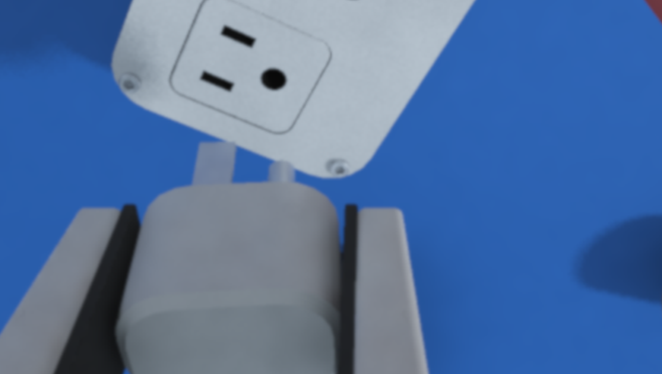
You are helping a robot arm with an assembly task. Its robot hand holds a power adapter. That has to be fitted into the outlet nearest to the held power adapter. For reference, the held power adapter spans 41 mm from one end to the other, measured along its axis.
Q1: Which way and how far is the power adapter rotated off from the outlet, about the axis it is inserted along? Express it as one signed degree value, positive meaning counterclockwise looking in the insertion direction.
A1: +28°
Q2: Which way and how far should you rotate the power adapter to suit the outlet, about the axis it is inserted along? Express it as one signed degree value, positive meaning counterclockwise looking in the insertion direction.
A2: -28°
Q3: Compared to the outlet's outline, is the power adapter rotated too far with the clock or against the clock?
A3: against
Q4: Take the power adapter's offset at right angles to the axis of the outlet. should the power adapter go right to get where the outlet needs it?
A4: no
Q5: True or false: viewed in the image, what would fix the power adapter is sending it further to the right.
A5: False
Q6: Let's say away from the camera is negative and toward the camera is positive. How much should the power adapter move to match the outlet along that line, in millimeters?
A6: +0.9 mm
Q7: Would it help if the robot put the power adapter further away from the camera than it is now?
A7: No
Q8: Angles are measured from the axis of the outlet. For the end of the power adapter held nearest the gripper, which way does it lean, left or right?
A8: right
